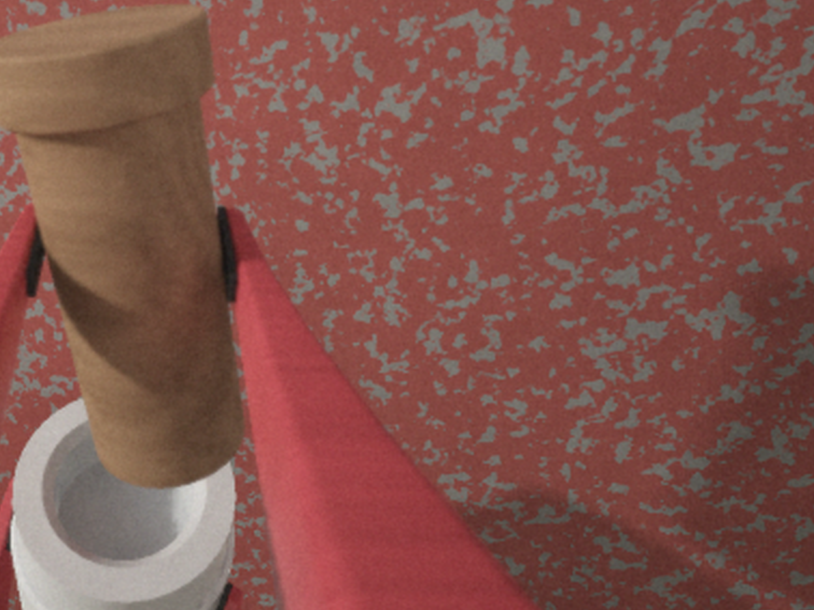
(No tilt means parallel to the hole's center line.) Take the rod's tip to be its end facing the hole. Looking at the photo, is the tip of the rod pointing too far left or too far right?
It's pointing too far right.
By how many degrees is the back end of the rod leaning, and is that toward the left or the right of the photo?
12°, toward the left.
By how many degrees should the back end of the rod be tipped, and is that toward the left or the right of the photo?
12°, toward the right.
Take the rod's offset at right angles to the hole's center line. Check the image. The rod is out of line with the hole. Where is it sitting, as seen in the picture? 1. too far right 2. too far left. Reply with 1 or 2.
1
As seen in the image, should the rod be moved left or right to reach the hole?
Left
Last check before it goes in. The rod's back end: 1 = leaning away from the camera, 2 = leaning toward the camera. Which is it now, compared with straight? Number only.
1
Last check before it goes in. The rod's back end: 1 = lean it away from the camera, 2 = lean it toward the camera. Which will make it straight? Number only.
2
